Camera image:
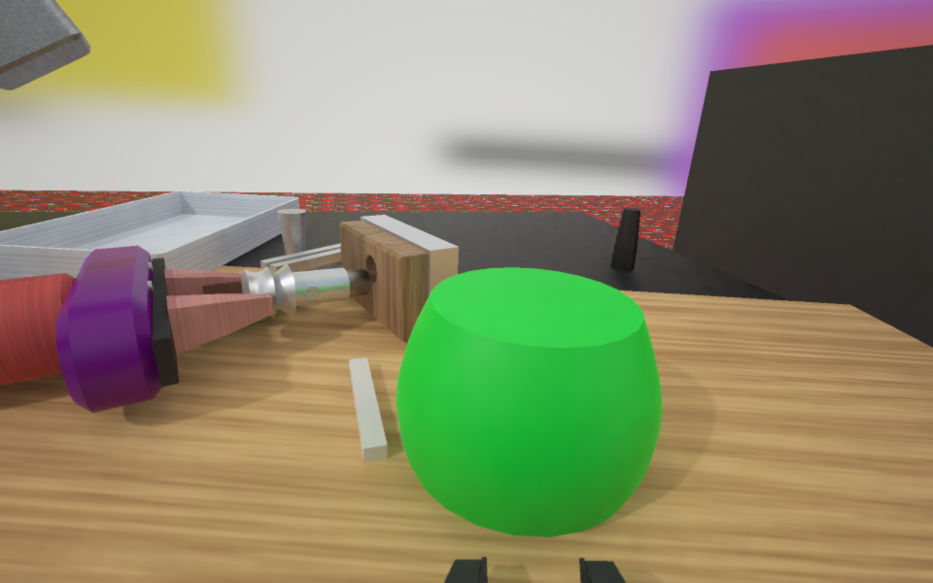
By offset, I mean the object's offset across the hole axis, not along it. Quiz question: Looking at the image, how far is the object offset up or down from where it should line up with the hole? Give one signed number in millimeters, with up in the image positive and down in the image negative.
-6.7 mm

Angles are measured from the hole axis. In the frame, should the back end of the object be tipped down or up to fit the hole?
down

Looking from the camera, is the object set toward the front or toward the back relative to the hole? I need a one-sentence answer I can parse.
It is set toward the back.

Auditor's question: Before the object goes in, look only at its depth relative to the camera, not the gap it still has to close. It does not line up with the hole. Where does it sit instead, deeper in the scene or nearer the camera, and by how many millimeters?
Deeper in the scene, 7.3 mm
